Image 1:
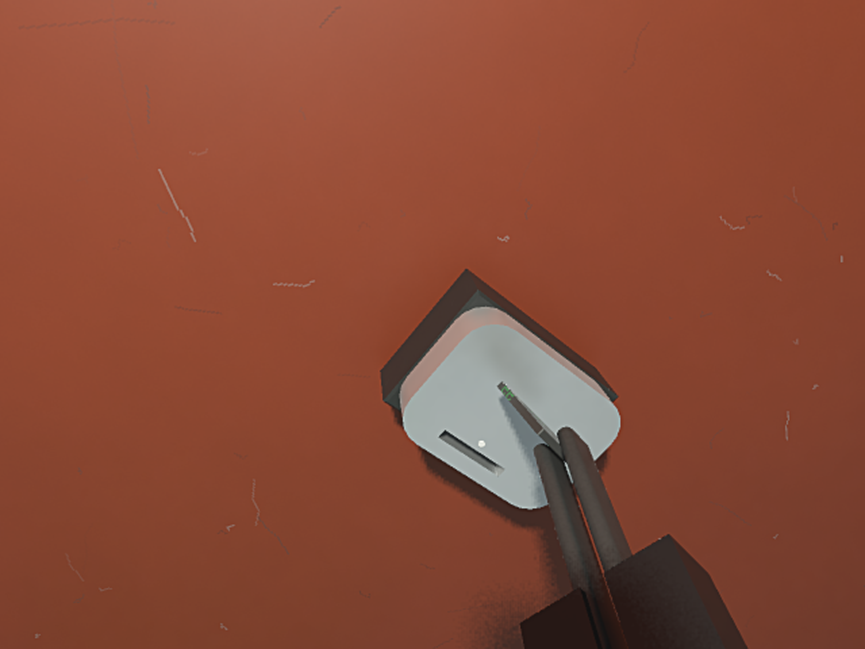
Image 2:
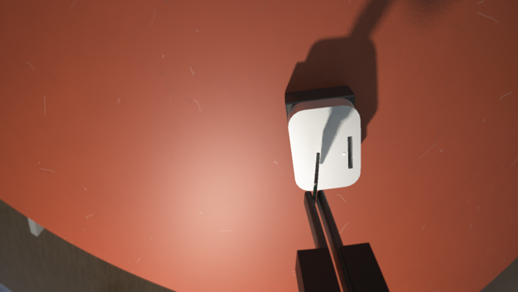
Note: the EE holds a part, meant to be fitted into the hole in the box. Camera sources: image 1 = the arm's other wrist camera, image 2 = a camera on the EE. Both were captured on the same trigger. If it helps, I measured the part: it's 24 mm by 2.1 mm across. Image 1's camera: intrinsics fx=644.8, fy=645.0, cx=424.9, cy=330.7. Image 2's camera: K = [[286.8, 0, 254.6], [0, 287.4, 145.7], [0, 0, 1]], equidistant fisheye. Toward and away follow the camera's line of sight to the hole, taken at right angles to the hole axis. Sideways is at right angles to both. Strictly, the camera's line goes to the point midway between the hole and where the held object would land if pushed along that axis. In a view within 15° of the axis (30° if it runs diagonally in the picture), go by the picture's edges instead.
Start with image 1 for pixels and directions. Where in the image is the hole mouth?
(472, 453)
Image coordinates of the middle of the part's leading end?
(525, 409)
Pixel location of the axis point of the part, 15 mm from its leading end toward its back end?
(544, 431)
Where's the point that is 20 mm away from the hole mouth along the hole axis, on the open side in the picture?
(484, 493)
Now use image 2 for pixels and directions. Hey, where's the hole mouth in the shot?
(350, 153)
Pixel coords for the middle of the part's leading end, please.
(316, 168)
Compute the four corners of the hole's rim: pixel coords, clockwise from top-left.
(347, 136), (352, 136), (352, 168), (348, 168)
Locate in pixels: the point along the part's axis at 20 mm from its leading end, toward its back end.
(315, 187)
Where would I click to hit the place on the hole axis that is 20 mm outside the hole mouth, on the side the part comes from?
(356, 169)
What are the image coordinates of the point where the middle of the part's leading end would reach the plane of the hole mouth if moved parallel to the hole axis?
(315, 160)
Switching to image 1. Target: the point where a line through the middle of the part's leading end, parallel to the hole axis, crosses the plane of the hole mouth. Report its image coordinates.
(517, 393)
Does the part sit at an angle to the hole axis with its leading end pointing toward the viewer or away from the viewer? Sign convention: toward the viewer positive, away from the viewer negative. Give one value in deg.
-4
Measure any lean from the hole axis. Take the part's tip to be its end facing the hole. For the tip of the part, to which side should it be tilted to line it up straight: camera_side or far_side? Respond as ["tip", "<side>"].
["tip", "camera_side"]
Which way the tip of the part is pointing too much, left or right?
It points too much to the left.
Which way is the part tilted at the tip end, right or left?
Left
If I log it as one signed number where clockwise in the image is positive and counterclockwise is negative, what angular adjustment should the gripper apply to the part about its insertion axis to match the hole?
-9°
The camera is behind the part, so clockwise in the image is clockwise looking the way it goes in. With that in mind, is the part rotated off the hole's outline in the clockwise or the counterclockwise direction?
It's rotated off in the clockwise direction.
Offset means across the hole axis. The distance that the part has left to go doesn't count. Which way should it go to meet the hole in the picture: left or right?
Left
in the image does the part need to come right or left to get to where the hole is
left
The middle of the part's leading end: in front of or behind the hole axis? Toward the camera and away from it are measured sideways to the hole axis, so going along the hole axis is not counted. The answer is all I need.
in front
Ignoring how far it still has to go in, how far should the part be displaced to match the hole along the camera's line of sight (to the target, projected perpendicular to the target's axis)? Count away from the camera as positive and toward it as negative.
+14 mm
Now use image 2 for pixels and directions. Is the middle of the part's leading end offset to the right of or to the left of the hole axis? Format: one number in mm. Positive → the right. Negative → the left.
-24
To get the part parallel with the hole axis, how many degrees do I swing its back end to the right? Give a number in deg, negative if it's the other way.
8
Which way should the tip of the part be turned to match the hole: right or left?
Left
